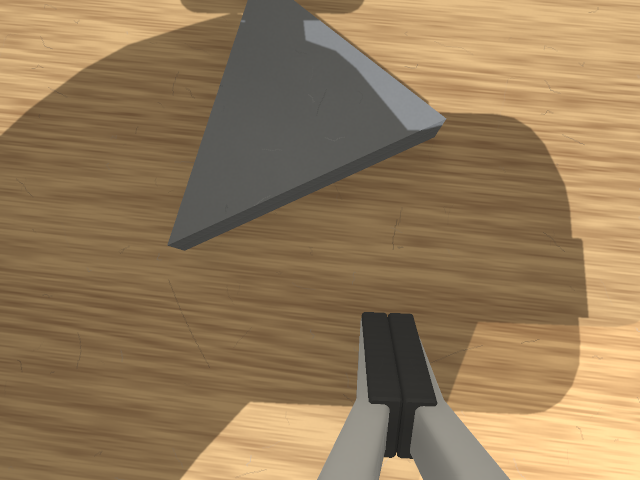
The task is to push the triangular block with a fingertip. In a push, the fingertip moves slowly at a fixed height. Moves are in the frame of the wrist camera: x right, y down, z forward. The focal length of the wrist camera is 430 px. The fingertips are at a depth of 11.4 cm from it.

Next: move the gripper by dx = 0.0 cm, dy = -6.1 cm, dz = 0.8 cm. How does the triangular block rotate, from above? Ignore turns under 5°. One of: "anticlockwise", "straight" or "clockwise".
anticlockwise
